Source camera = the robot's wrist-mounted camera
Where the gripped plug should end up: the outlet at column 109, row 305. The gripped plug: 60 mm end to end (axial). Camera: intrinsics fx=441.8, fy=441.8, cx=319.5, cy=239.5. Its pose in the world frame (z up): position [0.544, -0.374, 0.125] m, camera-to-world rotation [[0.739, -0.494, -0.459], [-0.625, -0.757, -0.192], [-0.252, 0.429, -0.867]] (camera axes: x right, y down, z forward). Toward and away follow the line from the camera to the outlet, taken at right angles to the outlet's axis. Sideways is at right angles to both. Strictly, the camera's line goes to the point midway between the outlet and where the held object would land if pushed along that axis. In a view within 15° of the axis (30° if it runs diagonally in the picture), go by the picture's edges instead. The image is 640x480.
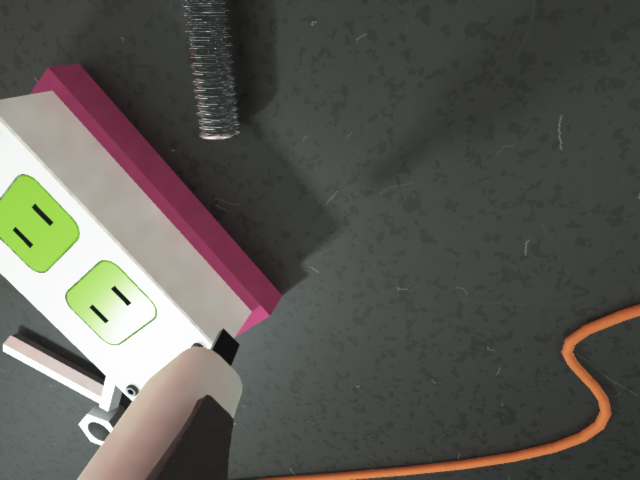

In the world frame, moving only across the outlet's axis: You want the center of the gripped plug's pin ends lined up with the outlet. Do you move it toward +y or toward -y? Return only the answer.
+y
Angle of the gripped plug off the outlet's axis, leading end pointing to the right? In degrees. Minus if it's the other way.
-2
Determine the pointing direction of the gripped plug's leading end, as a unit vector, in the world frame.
[-0.29, 0.00, -0.96]
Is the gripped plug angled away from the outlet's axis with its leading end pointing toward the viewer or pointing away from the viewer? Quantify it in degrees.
17° away
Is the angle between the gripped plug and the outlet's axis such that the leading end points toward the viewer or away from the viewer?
Away
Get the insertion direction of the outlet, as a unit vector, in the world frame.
[0.00, 0.00, -1.00]
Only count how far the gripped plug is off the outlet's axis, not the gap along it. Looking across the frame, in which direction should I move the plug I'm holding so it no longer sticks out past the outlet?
To the left.
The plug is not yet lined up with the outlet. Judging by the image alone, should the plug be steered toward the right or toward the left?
Toward the left
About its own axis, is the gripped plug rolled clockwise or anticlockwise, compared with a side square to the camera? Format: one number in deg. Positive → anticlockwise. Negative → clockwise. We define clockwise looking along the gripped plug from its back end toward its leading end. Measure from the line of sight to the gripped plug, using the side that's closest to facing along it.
-22
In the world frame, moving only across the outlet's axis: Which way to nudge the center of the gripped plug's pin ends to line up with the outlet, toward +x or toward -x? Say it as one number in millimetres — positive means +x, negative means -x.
-27.1
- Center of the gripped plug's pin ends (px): [212, 351]
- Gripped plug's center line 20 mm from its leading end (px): [189, 396]
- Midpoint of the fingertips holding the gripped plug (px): [169, 444]
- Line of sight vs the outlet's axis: 52°
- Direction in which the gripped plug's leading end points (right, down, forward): [0.03, -0.27, 0.96]
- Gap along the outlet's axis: 8.3 mm
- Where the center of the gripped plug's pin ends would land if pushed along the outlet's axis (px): [226, 332]
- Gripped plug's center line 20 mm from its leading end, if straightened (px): [172, 408]
